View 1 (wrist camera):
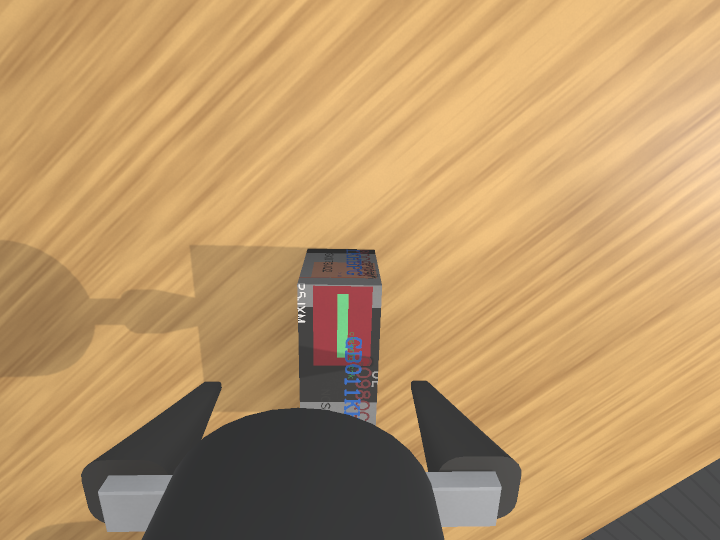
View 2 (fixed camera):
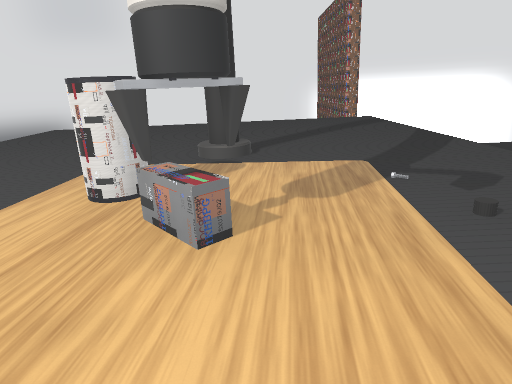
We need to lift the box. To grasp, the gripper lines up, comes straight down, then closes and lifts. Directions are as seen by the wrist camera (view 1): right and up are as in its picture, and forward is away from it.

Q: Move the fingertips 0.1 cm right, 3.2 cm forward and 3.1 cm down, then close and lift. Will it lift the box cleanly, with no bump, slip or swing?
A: Yes.

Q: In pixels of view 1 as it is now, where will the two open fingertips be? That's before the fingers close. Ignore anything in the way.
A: (248, 438) and (405, 436)

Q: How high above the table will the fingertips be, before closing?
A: 4.1 cm

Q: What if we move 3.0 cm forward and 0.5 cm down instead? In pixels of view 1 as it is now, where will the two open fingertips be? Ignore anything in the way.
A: (243, 378) and (402, 378)

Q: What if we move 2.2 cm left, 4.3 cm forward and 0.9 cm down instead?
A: (203, 381) and (352, 380)

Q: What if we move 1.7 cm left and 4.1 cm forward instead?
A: (212, 361) and (362, 361)

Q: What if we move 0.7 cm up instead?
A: (221, 364) and (410, 364)
